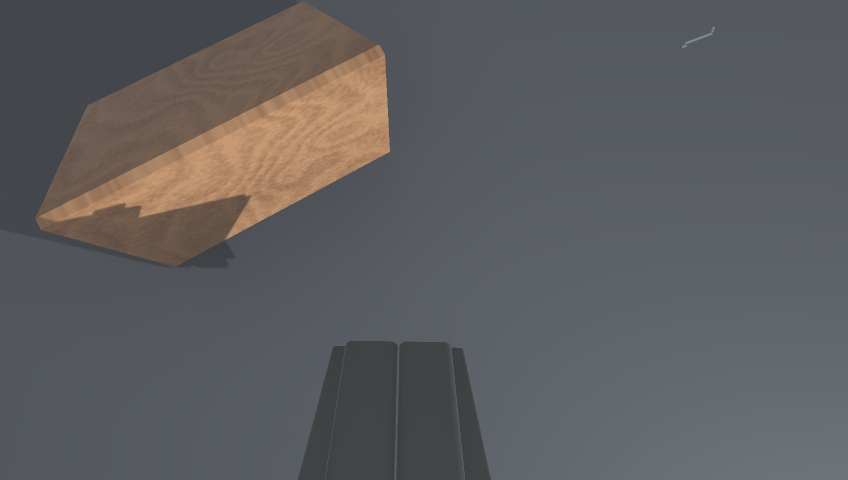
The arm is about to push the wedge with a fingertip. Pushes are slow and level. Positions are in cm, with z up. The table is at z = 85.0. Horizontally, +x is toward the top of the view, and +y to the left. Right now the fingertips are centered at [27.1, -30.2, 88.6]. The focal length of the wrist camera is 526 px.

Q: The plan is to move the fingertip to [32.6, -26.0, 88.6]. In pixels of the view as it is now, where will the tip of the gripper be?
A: [162, 80]

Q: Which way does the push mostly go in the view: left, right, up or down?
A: up

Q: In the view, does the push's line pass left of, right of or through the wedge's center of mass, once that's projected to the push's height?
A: Left of it

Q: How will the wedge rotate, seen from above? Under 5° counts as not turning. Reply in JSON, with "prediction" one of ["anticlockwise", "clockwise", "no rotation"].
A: {"prediction": "clockwise"}
